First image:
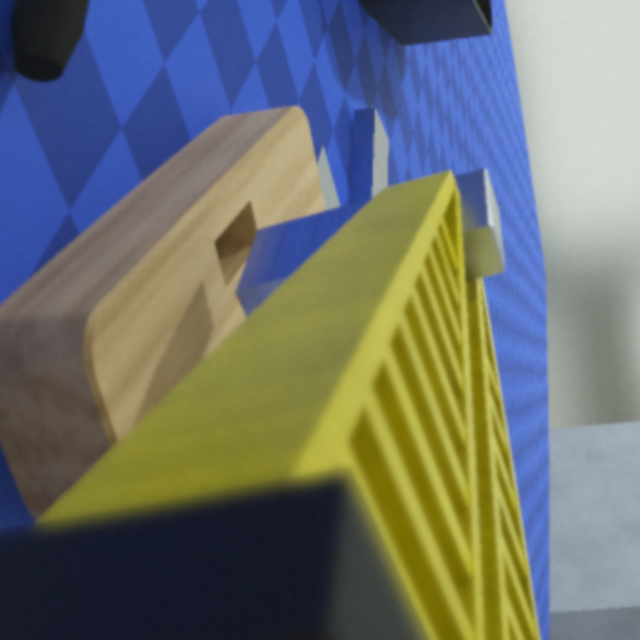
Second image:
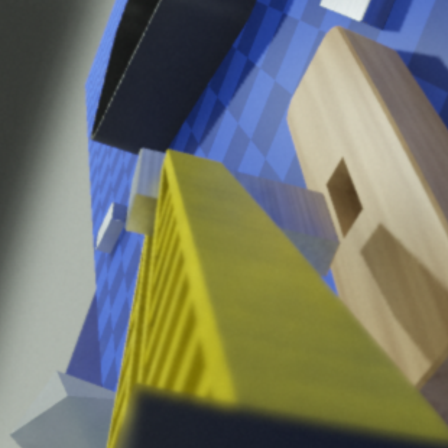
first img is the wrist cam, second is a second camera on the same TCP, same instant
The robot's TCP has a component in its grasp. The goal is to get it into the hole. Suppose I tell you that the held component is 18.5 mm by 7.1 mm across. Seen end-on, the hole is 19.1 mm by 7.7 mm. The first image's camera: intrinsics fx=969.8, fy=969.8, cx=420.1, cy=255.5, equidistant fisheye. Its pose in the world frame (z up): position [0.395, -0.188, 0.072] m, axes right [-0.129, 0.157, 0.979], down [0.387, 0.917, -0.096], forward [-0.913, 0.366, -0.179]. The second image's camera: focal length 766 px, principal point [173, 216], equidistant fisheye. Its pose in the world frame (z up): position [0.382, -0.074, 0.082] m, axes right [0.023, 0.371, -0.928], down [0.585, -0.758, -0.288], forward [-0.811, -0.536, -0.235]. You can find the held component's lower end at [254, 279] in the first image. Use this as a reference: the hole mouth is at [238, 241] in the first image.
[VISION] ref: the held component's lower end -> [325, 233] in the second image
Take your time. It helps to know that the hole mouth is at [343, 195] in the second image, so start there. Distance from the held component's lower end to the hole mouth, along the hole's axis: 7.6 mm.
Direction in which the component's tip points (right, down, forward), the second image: [0.97, 0.23, 0.10]

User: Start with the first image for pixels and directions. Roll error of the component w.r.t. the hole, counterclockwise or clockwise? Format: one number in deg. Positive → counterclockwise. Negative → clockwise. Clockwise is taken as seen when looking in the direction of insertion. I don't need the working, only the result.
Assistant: +6

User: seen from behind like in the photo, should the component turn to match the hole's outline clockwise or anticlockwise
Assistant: clockwise
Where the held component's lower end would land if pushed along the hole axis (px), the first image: [206, 284]
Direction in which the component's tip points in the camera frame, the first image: [-0.96, 0.24, 0.15]
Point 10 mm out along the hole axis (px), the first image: [297, 235]
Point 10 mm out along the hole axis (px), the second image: [299, 180]
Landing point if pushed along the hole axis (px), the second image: [361, 245]
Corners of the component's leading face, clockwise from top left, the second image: [324, 193], [341, 242], [326, 277], [312, 225]

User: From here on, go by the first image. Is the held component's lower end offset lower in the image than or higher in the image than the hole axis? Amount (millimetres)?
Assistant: Lower, 5.9 mm

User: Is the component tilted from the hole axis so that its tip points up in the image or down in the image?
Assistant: Down

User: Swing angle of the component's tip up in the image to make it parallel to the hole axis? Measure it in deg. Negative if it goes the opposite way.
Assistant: +9
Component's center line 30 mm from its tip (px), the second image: [163, 194]
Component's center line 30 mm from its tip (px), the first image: [456, 227]
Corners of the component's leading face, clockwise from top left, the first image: [256, 229], [273, 269], [252, 334], [233, 291]

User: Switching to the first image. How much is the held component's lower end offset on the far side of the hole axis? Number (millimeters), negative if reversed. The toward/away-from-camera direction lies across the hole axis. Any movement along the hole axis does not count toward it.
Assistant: -15.1

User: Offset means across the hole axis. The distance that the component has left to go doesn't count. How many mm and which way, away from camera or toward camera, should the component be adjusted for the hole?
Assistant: 15.1 mm away from the camera.
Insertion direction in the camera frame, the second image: [0.93, 0.29, 0.23]

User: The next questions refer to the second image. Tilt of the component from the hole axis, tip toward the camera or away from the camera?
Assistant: Toward

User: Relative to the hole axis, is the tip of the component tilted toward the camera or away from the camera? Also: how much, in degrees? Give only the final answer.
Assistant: Toward, 8°
